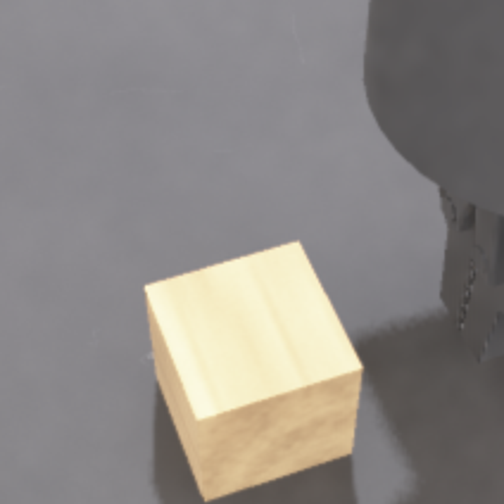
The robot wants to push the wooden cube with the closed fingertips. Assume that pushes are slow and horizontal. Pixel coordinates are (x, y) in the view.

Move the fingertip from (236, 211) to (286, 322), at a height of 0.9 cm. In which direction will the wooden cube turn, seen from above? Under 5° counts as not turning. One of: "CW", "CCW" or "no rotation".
CW

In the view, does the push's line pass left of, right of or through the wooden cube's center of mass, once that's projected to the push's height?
Right of it

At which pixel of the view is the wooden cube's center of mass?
(251, 372)

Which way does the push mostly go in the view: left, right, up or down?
down
